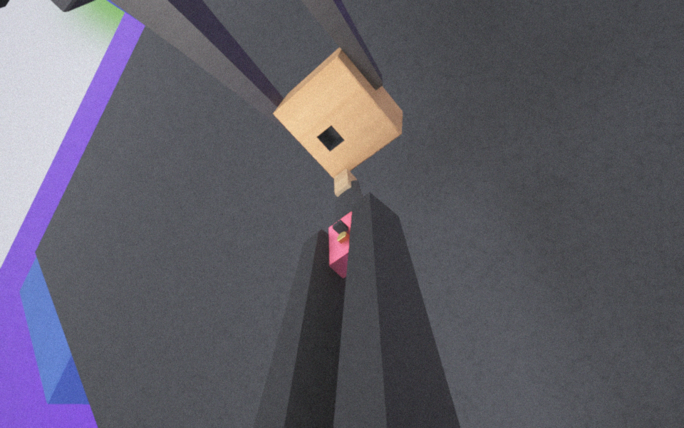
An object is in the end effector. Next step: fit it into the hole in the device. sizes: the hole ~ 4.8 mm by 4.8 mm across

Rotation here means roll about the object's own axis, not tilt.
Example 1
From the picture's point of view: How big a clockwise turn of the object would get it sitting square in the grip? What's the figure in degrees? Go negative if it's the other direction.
-6

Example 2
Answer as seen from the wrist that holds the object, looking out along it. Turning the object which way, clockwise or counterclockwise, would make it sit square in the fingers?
Counterclockwise

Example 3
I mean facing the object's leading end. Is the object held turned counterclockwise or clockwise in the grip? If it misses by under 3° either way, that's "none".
Counterclockwise
